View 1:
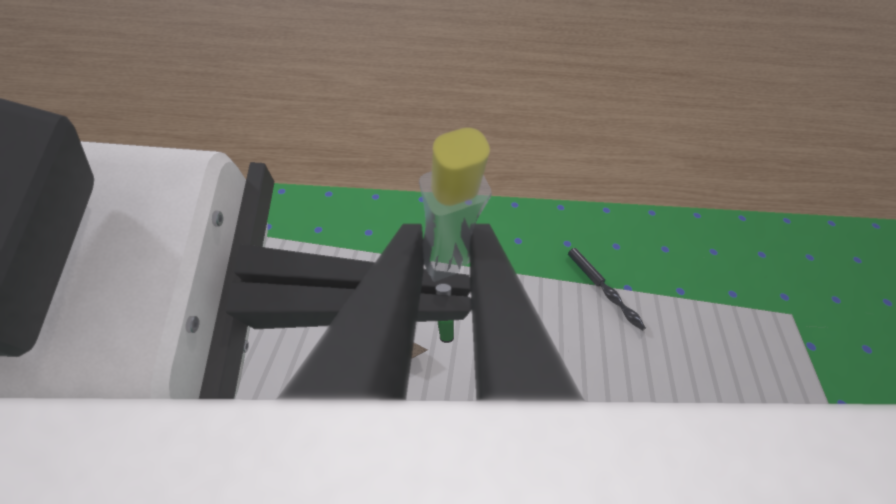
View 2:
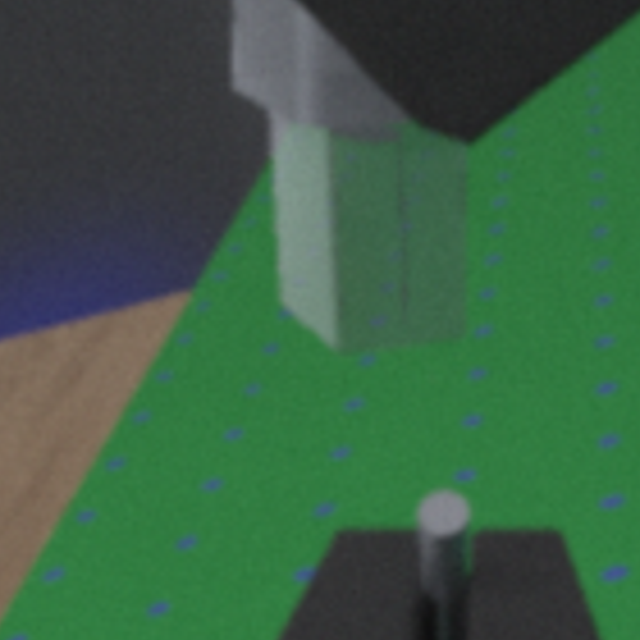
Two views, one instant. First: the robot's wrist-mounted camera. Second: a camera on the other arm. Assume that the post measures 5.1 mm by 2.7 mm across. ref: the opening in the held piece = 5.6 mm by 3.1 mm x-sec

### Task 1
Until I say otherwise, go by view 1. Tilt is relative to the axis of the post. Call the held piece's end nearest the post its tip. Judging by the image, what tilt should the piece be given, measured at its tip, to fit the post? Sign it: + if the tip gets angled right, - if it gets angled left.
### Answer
4°
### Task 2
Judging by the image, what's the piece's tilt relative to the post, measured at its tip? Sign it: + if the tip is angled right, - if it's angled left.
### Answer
-4°
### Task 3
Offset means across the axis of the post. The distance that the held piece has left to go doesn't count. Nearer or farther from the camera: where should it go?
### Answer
nearer
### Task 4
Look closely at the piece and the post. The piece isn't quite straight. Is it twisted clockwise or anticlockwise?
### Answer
anticlockwise
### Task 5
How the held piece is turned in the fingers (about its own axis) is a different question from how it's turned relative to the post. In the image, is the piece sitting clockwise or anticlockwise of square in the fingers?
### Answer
anticlockwise
